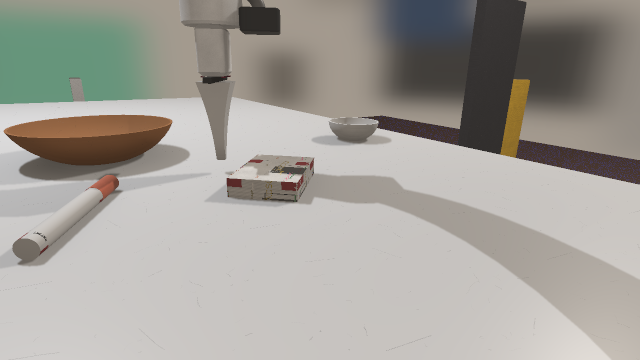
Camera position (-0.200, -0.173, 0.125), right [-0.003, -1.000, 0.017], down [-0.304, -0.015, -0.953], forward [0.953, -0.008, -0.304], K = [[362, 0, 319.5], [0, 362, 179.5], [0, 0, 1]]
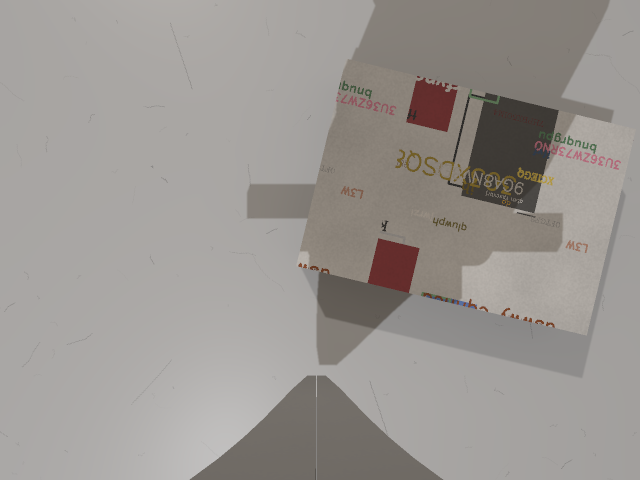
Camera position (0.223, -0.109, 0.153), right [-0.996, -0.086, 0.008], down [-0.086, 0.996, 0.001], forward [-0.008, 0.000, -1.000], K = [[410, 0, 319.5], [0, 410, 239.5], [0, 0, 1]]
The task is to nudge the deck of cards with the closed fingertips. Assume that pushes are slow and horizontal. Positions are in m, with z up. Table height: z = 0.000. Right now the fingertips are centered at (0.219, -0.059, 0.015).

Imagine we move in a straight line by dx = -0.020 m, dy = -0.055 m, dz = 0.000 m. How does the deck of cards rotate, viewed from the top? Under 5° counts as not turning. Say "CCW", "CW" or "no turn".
CW

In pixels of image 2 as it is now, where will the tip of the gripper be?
(388, 232)

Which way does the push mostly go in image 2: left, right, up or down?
up

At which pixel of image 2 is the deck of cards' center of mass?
(456, 200)

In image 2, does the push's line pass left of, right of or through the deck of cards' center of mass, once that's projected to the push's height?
Left of it

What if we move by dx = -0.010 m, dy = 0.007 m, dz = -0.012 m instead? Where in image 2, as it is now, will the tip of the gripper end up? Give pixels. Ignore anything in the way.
(341, 398)

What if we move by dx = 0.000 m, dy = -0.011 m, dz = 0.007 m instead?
(319, 362)
